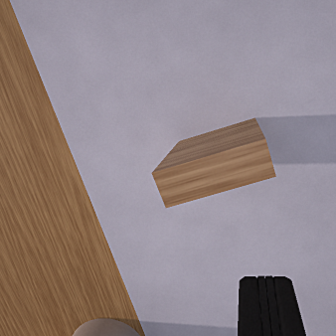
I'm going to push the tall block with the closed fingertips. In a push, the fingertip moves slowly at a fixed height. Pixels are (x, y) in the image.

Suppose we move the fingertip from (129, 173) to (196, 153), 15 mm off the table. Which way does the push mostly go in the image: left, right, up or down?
right

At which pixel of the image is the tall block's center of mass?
(218, 155)

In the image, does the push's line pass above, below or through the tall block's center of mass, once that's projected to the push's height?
Through it

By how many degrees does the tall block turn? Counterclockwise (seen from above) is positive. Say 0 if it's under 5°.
0
